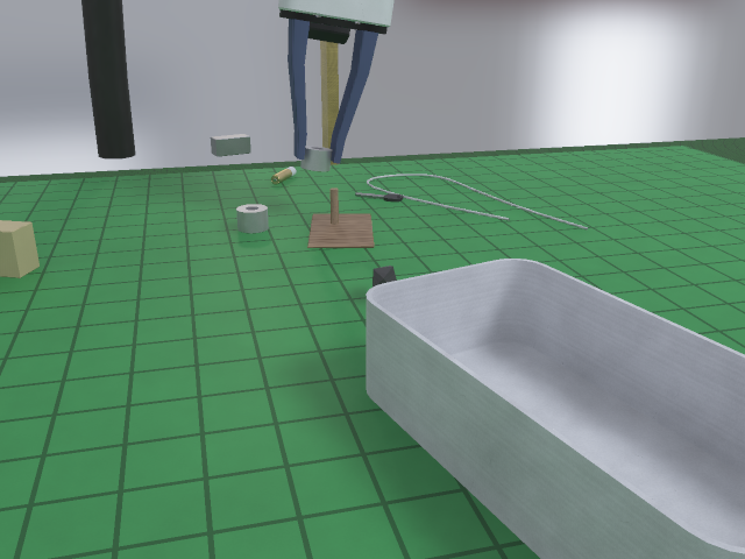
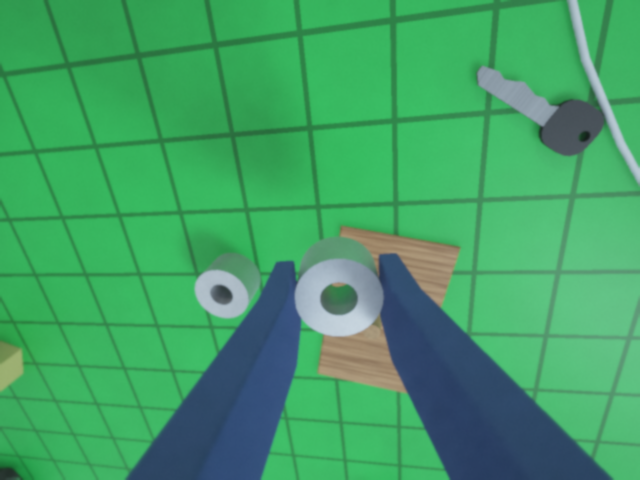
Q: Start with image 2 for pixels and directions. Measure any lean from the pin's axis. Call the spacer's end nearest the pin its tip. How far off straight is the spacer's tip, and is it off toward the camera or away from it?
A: 3.7°, away from the camera
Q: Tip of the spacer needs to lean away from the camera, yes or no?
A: No
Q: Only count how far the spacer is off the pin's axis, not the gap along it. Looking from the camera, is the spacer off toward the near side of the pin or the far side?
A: Near side
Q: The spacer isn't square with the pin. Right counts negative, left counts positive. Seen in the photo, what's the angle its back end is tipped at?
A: -7.8°
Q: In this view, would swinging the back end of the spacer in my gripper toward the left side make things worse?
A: No
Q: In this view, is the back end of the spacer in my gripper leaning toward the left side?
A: No
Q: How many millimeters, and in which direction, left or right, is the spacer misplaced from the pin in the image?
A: 15.7 mm, left
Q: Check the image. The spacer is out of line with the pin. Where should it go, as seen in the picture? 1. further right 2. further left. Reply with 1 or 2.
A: 1
